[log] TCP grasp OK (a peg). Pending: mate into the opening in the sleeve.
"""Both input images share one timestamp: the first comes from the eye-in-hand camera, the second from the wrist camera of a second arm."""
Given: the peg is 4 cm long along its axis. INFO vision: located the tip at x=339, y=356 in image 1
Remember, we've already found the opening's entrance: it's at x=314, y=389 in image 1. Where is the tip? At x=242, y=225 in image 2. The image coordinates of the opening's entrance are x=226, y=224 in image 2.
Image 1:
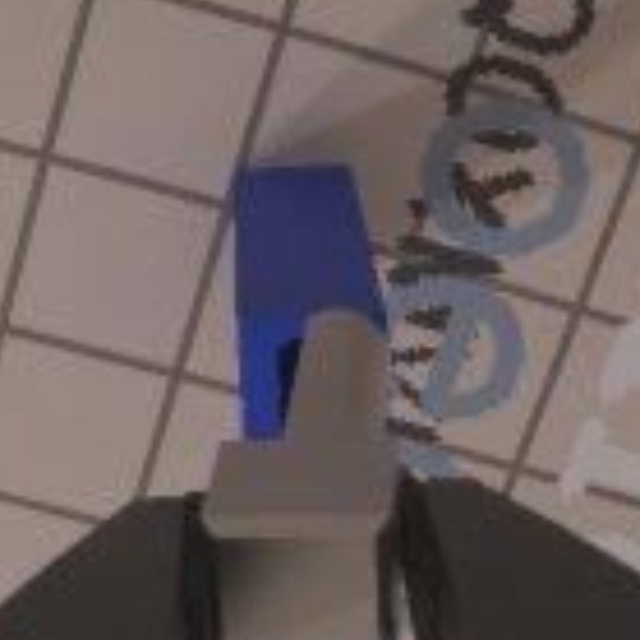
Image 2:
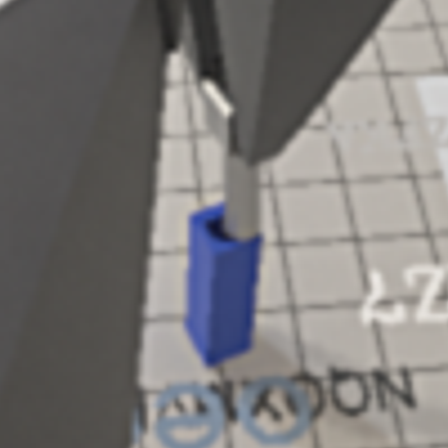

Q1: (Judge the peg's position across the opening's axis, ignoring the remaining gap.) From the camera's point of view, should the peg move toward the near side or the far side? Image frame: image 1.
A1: Toward the far side.
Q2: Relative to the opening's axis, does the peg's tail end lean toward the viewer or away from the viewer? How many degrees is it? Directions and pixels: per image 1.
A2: 0°
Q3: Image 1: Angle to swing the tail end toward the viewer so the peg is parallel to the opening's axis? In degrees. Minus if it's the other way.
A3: 0
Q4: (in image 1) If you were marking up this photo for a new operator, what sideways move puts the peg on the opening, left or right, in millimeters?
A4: Left, 2.4 mm
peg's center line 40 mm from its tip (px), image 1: x=299, y=604
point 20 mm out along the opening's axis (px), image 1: x=327, y=496
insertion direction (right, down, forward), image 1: [0.02, -0.48, 0.88]
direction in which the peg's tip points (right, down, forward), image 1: [0.14, -0.49, 0.86]
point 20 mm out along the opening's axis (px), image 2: x=230, y=166
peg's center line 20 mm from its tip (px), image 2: x=241, y=160
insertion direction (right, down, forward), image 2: [-0.07, 0.76, 0.64]
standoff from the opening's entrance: 0.5 mm
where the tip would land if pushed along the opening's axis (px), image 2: x=242, y=227
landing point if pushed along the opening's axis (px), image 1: x=339, y=354
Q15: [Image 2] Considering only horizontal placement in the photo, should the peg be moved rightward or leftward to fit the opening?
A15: It should be moved leftward.
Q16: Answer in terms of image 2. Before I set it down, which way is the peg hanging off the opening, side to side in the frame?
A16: Right
